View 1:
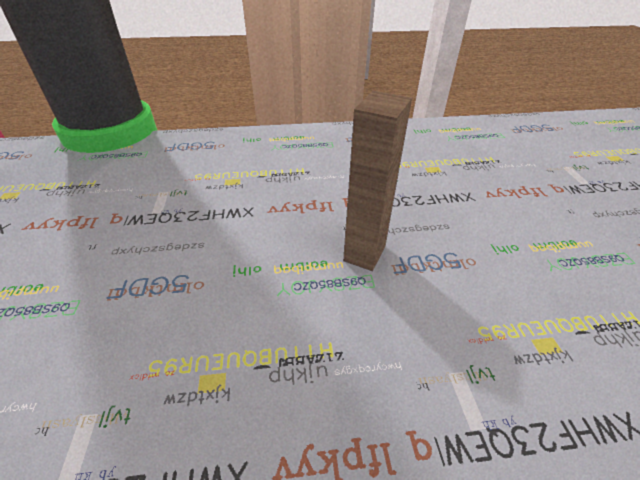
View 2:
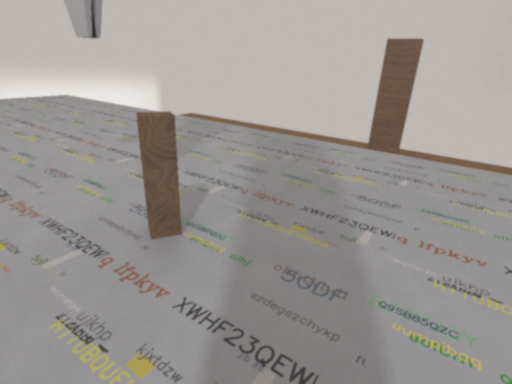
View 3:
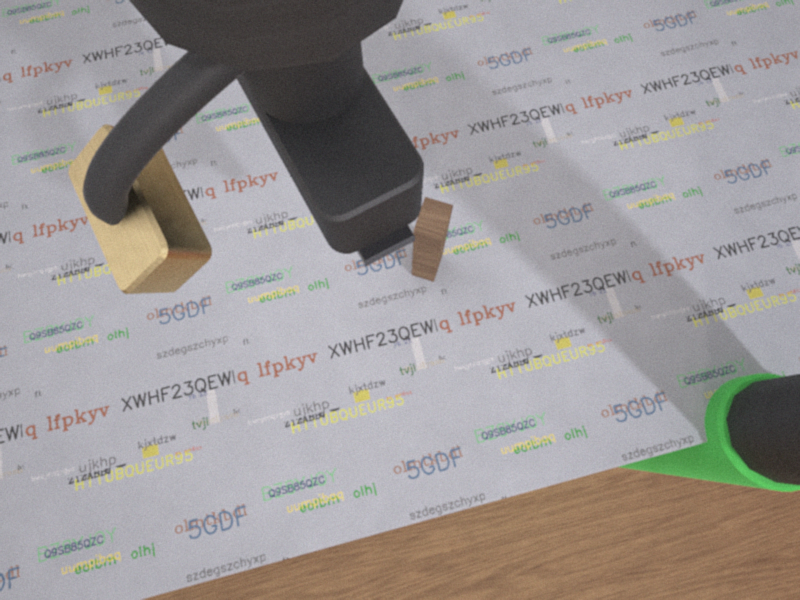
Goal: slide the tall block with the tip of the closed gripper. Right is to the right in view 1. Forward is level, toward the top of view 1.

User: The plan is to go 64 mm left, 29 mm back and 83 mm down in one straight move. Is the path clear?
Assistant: No.
